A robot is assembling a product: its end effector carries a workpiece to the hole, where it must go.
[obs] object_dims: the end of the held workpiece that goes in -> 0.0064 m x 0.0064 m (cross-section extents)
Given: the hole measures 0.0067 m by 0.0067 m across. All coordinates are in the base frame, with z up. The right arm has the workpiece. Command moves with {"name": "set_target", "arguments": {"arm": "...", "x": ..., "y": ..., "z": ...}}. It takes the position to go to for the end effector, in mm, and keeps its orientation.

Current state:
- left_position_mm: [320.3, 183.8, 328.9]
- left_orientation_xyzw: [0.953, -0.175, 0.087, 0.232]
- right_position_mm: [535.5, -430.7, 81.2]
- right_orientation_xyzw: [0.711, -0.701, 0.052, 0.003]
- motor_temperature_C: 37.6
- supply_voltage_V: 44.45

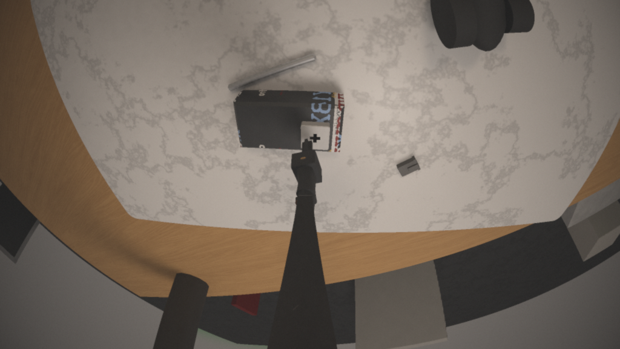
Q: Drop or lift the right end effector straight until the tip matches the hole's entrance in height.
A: {"name": "set_target", "arguments": {"arm": "right", "x": 535.5, "y": -430.7, "z": 77.9}}
